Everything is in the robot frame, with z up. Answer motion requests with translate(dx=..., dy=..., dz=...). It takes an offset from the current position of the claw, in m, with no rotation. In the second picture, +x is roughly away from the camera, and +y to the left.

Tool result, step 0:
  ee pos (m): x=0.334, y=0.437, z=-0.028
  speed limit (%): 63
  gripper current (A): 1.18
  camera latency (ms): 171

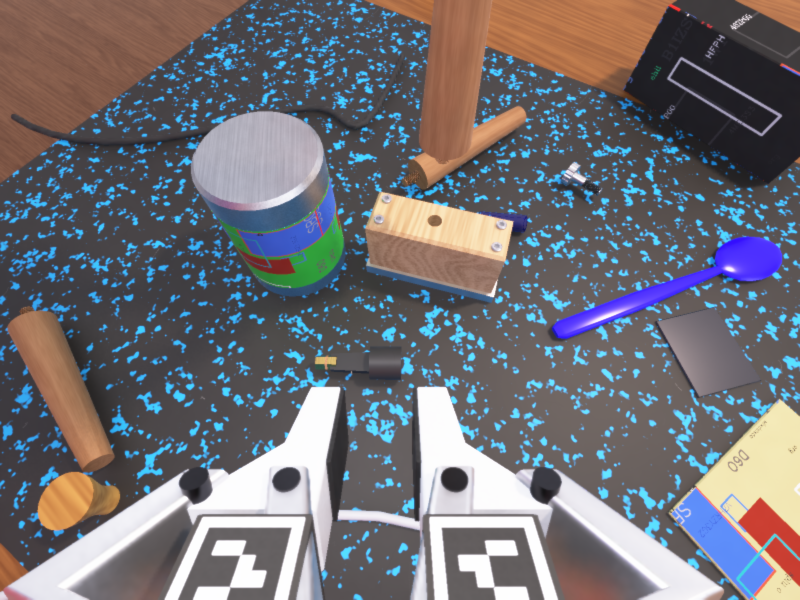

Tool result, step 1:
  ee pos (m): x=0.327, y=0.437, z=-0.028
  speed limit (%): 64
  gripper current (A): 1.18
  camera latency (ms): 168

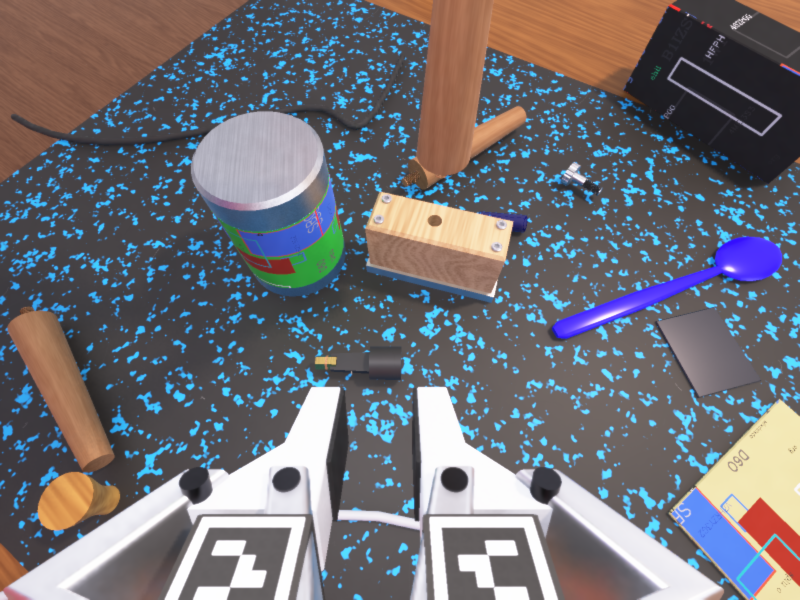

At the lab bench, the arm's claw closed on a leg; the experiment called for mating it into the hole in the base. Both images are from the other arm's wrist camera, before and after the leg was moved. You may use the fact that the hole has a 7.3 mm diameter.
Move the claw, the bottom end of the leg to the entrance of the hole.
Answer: translate(dx=0.006, dy=0.000, dz=-0.039)
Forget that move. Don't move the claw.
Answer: translate(dx=0.000, dy=0.000, dz=0.000)
